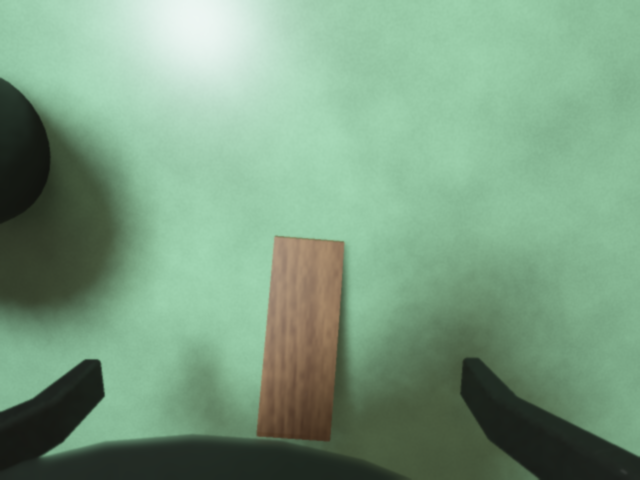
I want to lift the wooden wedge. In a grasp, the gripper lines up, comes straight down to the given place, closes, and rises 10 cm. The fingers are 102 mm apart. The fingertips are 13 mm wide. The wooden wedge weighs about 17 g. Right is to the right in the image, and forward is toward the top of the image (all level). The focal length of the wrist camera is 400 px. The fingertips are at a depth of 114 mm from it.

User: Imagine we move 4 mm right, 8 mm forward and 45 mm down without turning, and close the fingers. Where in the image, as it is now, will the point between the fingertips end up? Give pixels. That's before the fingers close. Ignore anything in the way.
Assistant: [303, 297]

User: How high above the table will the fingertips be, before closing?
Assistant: 6 mm

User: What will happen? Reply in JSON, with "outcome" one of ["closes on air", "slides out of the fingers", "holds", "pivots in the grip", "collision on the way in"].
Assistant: {"outcome": "holds"}
